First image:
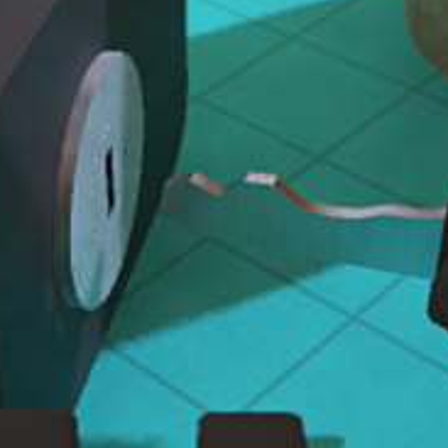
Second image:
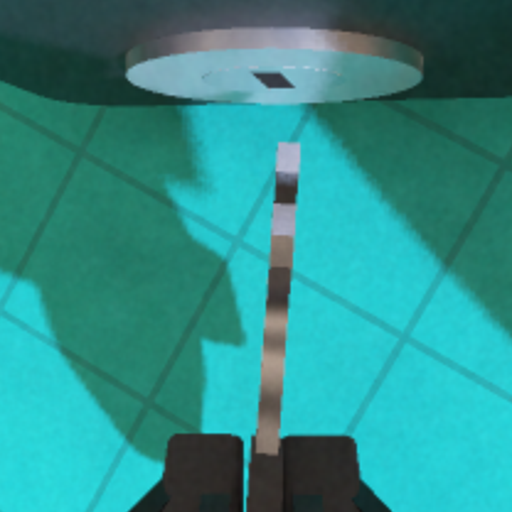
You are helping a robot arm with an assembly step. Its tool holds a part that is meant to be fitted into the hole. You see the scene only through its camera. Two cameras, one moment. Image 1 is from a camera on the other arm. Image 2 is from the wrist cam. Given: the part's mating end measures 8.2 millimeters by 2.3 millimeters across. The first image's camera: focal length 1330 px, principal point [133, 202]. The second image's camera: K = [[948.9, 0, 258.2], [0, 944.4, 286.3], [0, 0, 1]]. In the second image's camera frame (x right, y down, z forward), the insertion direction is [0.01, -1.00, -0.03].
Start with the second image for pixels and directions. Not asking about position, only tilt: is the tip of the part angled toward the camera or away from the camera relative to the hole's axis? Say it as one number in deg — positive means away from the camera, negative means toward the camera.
-1

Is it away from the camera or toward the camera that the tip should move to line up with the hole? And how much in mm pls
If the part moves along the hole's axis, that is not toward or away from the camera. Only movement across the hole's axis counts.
toward, 1.1 mm

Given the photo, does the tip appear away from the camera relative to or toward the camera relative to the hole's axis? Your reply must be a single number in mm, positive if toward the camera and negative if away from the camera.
-1.1

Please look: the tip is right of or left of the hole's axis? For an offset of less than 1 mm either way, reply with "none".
right

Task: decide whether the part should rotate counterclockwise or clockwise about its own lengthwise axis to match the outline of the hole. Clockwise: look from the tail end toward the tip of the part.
counterclockwise

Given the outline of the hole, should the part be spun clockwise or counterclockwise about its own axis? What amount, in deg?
counterclockwise, 11°

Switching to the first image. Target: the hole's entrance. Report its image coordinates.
[109, 182]

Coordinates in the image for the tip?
[166, 191]

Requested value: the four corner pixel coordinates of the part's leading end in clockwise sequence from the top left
[169, 177], [168, 197], [162, 205], [163, 186]

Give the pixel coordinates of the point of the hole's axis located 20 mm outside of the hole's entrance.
[285, 205]

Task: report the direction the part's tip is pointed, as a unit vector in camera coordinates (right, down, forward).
[-0.94, -0.18, 0.27]

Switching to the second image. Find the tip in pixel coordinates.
[289, 144]

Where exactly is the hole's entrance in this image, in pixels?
[273, 80]

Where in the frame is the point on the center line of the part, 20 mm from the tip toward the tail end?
[274, 341]

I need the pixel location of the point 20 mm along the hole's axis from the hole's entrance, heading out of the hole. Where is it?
[271, 281]

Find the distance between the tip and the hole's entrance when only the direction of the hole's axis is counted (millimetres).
6.2 mm

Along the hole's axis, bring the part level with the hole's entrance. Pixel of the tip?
[289, 82]

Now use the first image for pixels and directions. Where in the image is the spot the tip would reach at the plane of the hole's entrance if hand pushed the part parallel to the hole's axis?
[113, 184]

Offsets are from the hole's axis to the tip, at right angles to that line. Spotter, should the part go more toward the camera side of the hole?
Yes

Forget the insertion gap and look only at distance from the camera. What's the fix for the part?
Move it toward the camera.
